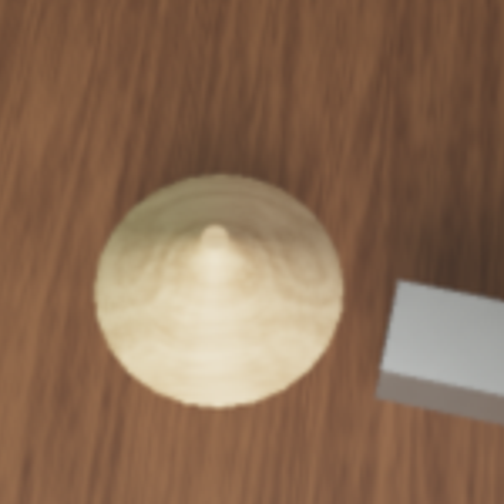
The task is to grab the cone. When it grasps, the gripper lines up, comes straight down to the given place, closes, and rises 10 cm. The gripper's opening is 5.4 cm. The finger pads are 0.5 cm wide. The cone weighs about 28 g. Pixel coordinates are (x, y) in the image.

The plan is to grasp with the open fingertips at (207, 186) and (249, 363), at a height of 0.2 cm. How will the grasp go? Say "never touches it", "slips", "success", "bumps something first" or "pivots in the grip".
bumps something first
